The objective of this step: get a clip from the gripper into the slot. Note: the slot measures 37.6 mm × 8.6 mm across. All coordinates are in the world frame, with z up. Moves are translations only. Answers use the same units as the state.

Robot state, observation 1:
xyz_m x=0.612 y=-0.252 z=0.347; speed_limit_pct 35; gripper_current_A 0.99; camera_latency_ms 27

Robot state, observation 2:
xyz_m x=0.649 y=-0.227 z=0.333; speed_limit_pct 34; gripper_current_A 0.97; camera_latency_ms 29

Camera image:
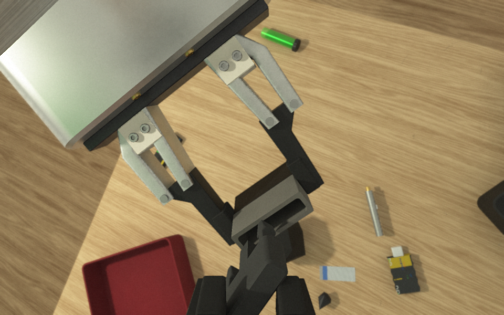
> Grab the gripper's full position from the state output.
x=0.649 y=-0.227 z=0.333

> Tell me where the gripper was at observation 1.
x=0.612 y=-0.252 z=0.347
